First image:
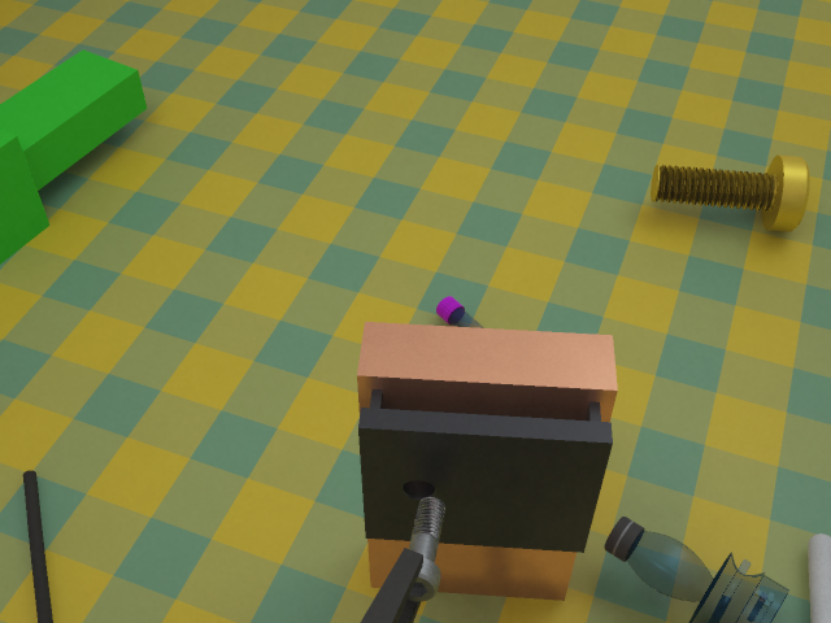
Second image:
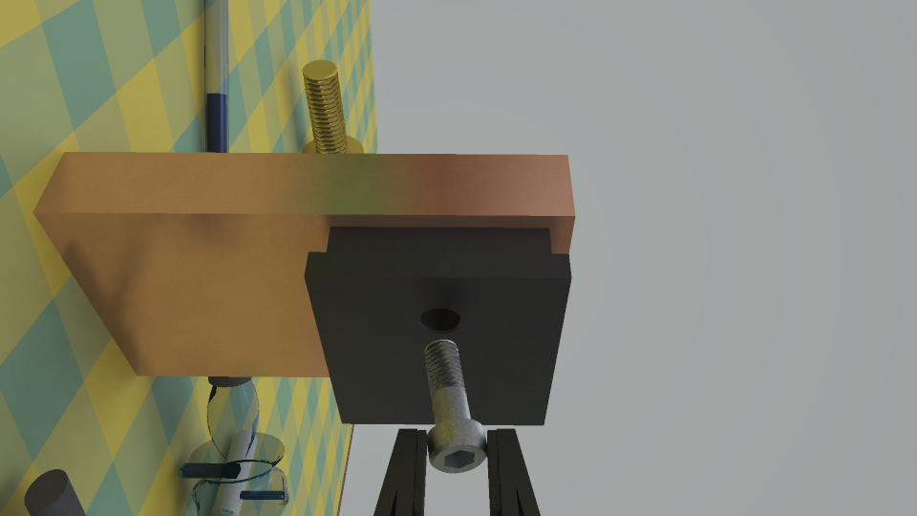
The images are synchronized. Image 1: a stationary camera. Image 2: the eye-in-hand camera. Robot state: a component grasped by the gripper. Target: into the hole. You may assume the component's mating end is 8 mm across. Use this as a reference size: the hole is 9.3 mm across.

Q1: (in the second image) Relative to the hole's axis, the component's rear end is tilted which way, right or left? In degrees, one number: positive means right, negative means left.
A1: 9
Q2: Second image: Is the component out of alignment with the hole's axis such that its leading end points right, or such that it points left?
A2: Left
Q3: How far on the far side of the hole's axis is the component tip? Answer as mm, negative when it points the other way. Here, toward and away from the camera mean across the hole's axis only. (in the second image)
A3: 4.2
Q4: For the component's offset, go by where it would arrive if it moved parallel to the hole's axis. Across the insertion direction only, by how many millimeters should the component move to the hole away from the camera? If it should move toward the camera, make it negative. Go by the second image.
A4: -4.2 mm
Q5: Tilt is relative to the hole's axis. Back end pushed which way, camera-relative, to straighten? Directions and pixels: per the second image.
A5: Away from the camera.
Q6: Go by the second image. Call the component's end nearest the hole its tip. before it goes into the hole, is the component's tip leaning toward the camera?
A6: no
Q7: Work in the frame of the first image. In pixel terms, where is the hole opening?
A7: [418, 490]
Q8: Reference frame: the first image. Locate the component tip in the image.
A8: [432, 505]
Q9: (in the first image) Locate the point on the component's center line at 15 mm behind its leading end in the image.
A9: [423, 546]
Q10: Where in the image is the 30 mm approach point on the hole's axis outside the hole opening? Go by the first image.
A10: [411, 584]
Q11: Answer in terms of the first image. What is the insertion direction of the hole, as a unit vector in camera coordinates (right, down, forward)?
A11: [0.07, -0.74, 0.67]
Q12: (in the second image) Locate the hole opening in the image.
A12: [440, 321]
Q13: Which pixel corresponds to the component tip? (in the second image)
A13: [440, 348]
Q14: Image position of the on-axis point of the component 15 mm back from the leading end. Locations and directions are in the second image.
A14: [449, 401]
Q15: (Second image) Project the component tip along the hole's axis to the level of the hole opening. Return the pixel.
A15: [441, 331]
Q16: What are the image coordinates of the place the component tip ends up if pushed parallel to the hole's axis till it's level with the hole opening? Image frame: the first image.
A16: [433, 491]
